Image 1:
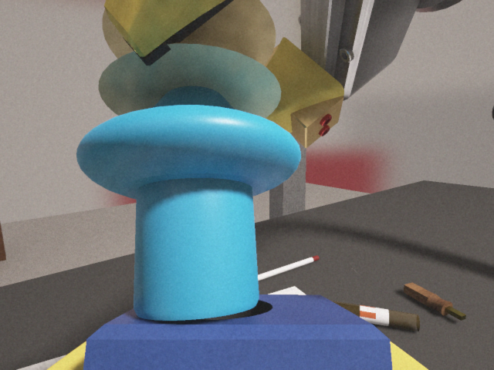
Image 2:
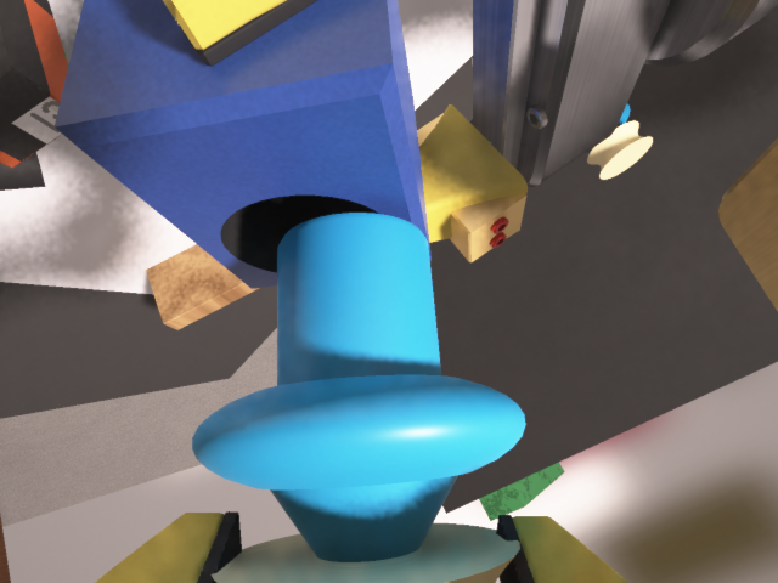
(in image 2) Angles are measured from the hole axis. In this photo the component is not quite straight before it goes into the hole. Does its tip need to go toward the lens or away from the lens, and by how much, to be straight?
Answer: Away from the lens, 4°

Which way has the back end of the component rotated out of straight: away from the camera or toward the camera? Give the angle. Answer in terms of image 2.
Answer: Away from the camera, 4°

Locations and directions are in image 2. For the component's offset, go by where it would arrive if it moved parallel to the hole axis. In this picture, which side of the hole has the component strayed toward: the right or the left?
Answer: It has strayed toward the right.

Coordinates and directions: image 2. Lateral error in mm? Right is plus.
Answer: 7.8 mm
